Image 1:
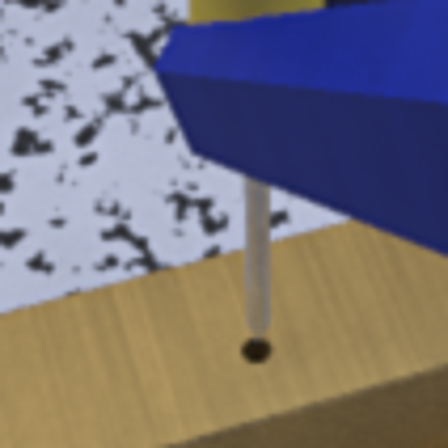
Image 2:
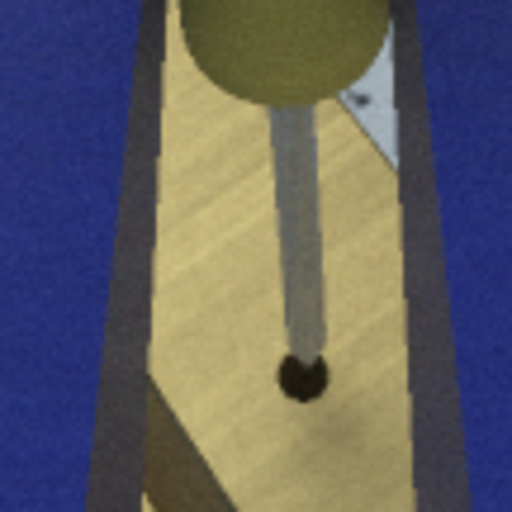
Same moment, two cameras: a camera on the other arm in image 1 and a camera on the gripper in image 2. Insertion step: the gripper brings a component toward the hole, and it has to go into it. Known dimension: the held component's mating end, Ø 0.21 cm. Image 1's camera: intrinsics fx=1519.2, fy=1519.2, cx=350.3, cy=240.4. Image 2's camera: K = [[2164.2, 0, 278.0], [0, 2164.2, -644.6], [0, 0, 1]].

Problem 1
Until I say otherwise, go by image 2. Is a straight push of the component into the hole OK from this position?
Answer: Yes. It's lined up and straight, so guide it straight in.
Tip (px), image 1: [258, 339]
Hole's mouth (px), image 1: [256, 350]
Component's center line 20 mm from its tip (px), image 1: [257, 218]
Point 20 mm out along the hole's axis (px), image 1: [255, 232]
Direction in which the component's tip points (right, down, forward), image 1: [-0.05, 0.54, 0.84]
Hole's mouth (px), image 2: [303, 375]
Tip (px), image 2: [308, 364]
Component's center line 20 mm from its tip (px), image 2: [296, 182]
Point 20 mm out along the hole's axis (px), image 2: [291, 198]
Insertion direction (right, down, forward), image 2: [0.04, 0.74, 0.67]
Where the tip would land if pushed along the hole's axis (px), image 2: [309, 377]
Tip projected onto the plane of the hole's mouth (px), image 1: [258, 347]

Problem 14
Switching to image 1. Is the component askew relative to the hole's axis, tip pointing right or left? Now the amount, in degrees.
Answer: 0°
